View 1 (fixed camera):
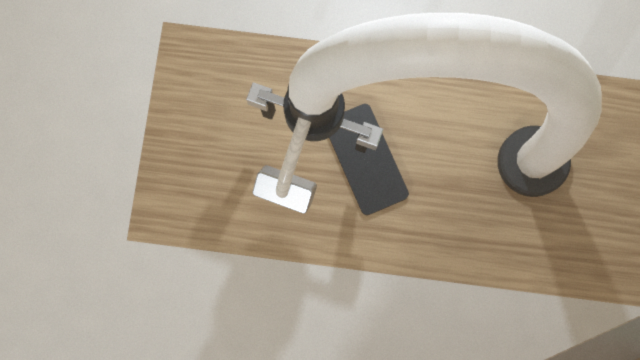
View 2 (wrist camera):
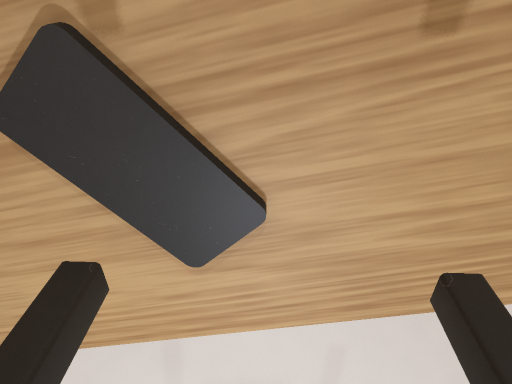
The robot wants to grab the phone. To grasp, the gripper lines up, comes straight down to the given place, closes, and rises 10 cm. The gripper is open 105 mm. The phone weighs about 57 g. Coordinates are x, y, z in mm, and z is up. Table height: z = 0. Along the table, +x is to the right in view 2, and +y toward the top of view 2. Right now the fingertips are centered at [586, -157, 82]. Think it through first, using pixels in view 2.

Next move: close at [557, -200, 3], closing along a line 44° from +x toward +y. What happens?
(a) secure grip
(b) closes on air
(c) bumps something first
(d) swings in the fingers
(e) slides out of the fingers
Open fingertips: [164, 270] and [286, 176]
Their height above the table: 3 mm
Way in: clear.
The fingers overlap it by 5 mm from their tips.
Width at the pads: 64 mm
Once gripped, the pads press on it head-on.
Weight: about 57 g
Center of mass: [140, 167], 56 mm horizontally from the middle of where it's gripped
The pads can hold that.
Answer: a
